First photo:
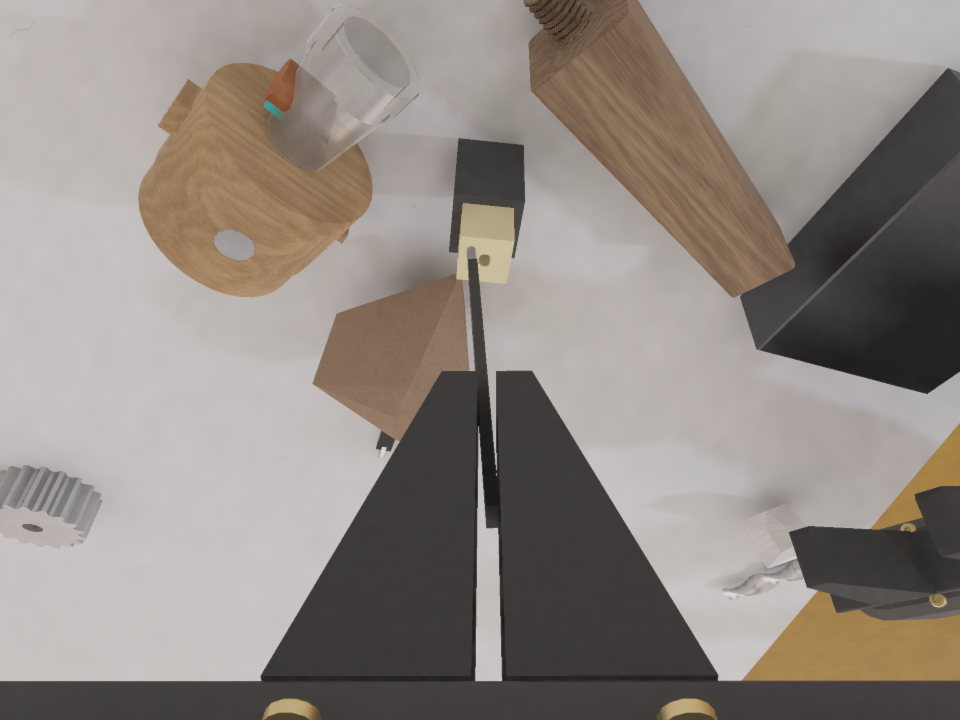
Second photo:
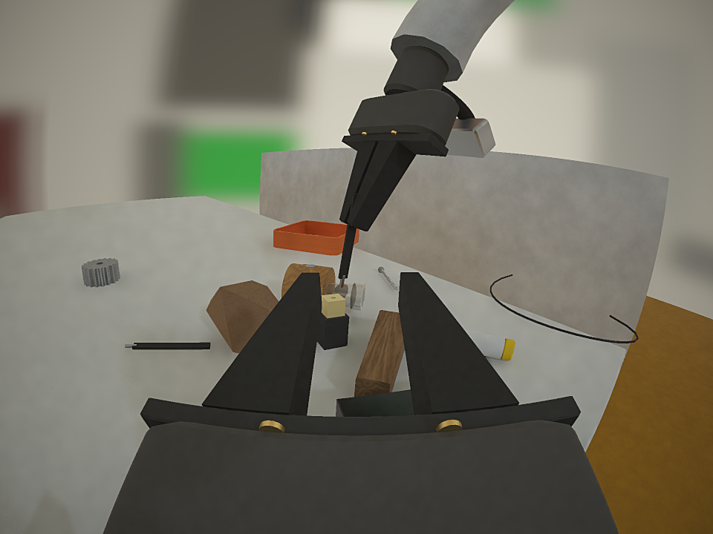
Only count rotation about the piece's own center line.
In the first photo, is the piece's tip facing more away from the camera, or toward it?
away
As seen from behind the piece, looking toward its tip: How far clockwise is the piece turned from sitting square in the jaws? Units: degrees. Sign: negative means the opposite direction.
0
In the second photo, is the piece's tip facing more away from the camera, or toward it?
away
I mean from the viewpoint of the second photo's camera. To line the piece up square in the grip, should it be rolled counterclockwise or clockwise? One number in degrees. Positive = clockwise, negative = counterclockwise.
0
